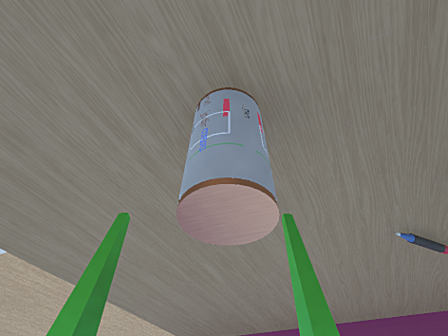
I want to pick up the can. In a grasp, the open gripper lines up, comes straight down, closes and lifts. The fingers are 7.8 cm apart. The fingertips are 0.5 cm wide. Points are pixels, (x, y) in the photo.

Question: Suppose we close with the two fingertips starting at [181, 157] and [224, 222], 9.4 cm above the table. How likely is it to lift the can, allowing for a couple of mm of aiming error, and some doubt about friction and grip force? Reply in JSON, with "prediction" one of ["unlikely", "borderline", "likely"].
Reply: {"prediction": "borderline"}
